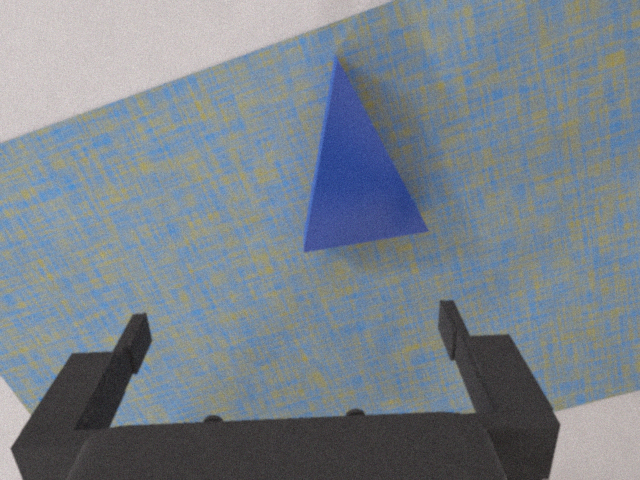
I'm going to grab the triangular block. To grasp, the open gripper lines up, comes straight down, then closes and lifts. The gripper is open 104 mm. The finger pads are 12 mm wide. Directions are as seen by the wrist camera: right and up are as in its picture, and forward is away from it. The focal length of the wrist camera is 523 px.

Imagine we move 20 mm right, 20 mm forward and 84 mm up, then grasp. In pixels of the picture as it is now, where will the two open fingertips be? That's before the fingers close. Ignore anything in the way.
[215, 106] and [477, 95]

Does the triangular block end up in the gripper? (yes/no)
yes

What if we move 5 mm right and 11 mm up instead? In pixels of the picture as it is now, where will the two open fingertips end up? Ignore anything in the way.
[164, 294] and [452, 282]

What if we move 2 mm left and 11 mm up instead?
[143, 294] and [432, 282]

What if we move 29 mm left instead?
[69, 326] and [358, 314]

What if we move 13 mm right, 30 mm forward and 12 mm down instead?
[204, 342] and [453, 331]
